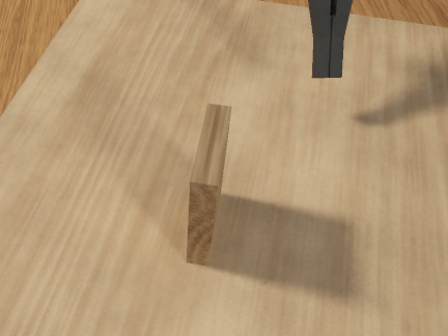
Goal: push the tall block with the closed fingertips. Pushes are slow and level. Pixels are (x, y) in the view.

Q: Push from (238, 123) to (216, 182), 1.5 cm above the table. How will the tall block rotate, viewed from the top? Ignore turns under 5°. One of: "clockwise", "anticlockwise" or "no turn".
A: no turn
